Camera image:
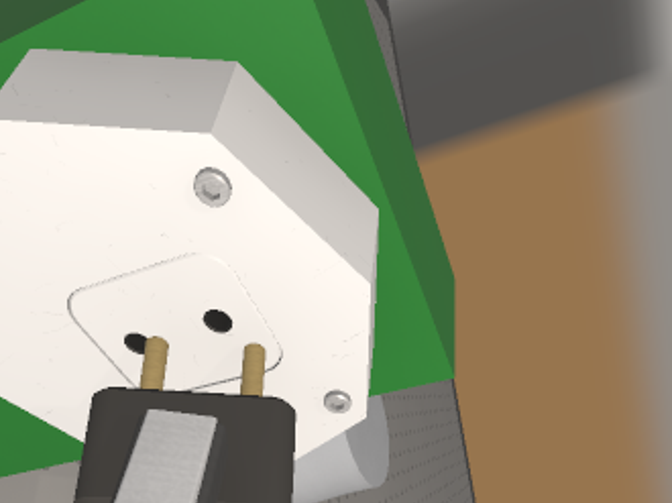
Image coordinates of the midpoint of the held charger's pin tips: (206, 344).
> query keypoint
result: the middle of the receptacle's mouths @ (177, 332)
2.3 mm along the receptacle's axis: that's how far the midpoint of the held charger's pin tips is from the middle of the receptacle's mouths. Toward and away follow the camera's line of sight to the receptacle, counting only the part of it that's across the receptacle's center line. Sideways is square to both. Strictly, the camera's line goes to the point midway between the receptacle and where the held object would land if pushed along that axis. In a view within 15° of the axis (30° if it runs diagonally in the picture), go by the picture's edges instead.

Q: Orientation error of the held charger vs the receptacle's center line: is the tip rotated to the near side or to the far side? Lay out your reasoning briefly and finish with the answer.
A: Tip at (206, 344)
10 mm back along its center line: (202, 387)
If it were straight, that would be at (196, 381)
The difference has a component of 5.2 px to the far side
At about 3.51 px/mm, that's 5.2 / 3.51 = 1.5 mm
Its tail end leans asin(1.5 / 10) = 9° that way, so its tip points to the near side
=> near side

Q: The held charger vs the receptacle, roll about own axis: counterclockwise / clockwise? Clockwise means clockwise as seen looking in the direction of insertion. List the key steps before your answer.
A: Across its tip, its midline runs from (147, 340) to (265, 348)
Matched to the receptacle, that would run from (158, 357) to (257, 331)
So it's rolled about 27° clockwise
=> clockwise

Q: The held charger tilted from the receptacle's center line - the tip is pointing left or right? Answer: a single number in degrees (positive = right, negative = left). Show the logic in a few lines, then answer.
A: Tip at (206, 344)
10 mm back along its center line: (202, 387)
If it were straight, that would be at (196, 381)
The difference has a component of 7.6 px right
At about 5.43 px/mm, that's 7.6 / 5.43 = 1.4 mm
Its tail end leans asin(1.4 / 10) = 8° that way, so its tip points left
=> -8

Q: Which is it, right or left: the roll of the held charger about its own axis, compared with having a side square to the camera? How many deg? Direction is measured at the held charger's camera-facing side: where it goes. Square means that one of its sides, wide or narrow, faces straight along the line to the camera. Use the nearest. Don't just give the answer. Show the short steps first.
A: Across its tip, its midline runs from (147, 340) to (265, 348)
Square to the camera, that would run from (145, 334) to (265, 354)
So it's rolled about 10° left
=> left, 10°
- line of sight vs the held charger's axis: 54°
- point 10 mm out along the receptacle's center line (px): (165, 368)
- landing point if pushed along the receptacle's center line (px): (209, 337)
